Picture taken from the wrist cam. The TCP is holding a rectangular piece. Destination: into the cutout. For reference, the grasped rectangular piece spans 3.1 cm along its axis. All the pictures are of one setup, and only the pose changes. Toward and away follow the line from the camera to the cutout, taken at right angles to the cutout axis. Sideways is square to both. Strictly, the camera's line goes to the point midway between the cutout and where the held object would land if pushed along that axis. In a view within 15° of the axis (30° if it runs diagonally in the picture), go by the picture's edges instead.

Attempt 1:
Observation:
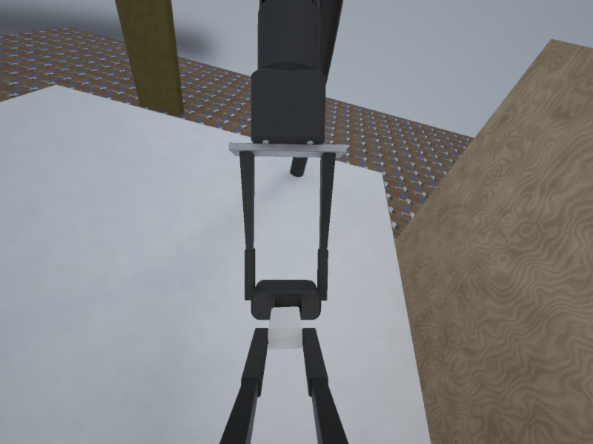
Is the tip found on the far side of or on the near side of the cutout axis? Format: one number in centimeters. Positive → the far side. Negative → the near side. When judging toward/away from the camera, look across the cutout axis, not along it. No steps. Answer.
-0.01
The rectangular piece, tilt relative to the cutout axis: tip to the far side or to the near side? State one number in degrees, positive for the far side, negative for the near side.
0
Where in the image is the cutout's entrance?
(288, 305)
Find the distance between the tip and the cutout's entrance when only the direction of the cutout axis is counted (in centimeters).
1.85 cm

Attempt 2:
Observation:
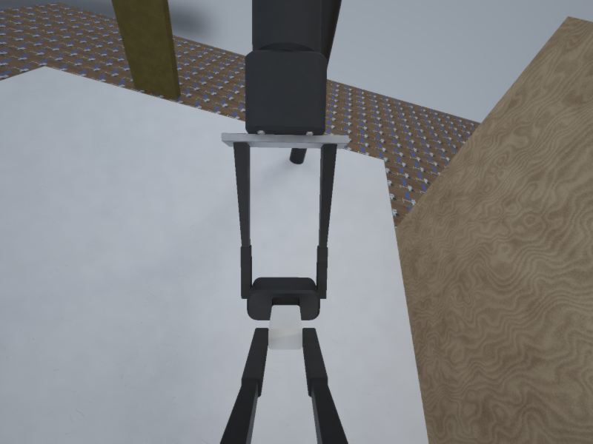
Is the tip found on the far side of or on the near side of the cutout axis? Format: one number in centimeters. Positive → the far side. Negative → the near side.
0.03
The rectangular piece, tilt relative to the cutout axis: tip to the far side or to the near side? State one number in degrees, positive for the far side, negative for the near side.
0
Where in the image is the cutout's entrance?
(285, 306)
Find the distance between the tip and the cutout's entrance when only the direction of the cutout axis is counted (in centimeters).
1.18 cm

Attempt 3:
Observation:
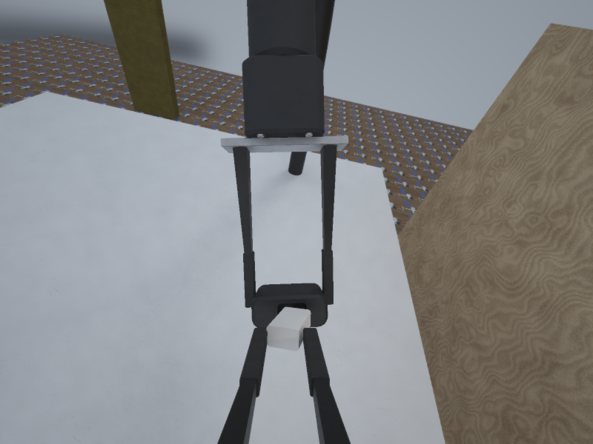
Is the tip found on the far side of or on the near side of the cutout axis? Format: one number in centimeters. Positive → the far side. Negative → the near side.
0.12
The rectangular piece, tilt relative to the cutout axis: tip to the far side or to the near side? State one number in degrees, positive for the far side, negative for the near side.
3
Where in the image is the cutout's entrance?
(292, 312)
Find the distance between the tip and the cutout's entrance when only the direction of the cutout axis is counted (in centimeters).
0.53 cm

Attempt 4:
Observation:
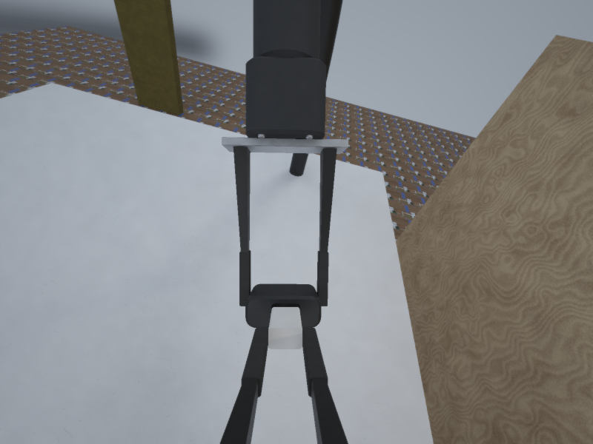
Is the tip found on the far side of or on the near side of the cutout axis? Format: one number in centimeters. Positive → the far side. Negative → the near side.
0.00
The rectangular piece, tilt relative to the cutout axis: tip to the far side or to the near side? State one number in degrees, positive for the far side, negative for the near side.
0
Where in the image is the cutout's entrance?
(285, 312)
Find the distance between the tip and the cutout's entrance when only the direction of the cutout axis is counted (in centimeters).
0.53 cm

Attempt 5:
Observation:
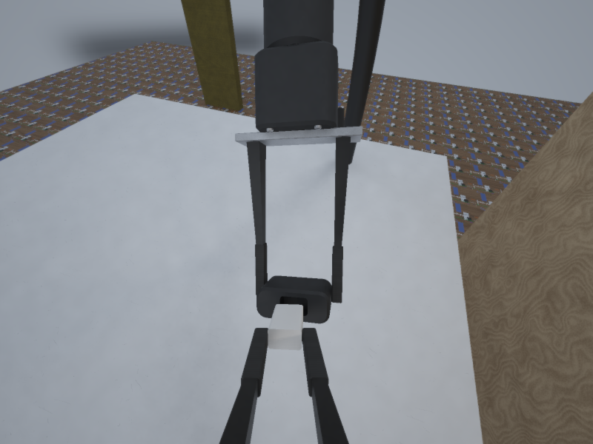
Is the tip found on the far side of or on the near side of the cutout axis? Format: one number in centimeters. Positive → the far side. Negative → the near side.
0.22
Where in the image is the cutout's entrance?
(293, 306)
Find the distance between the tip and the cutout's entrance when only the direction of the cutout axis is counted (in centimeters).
0.75 cm

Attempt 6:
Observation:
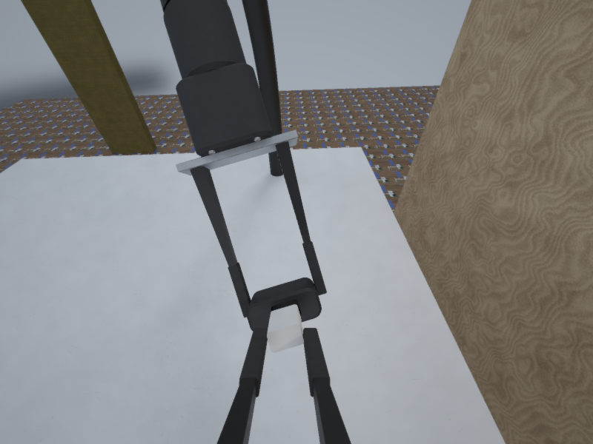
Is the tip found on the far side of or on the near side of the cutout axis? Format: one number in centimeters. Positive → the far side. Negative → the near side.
0.01
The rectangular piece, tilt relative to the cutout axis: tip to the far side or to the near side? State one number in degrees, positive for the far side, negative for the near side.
0
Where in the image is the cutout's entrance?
(286, 311)
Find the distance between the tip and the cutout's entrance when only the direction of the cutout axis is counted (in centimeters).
0.82 cm

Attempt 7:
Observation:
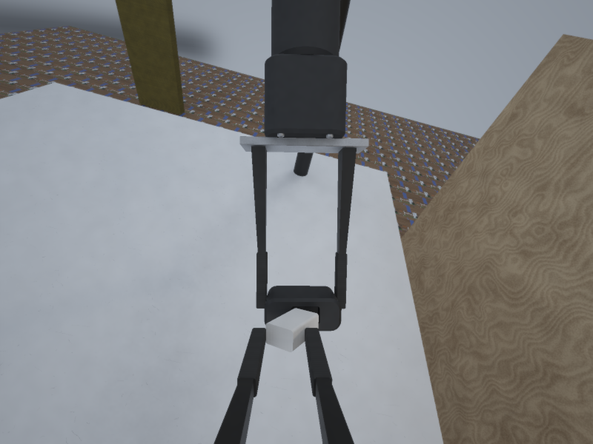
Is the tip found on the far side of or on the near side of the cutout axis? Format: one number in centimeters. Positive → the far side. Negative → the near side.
0.03
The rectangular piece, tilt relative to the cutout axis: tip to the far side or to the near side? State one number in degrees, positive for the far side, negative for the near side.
9
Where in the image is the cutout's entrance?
(305, 315)
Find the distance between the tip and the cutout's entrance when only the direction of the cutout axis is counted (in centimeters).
0.57 cm

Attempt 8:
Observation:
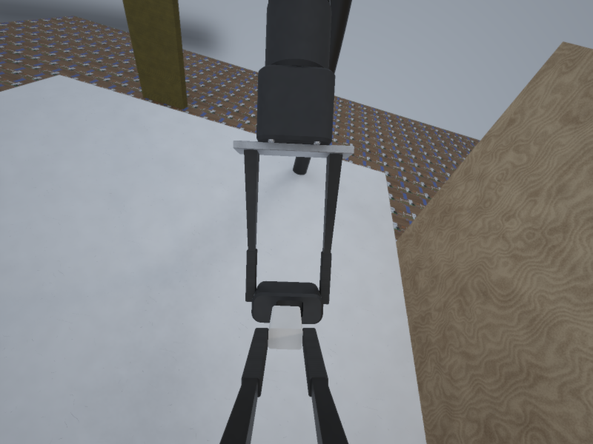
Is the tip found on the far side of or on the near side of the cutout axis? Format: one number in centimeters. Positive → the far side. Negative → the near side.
-0.23
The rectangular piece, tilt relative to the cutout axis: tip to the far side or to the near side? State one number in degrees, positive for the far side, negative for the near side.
-1
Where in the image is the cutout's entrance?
(289, 309)
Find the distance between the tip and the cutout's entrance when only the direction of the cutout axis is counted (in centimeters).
1.50 cm
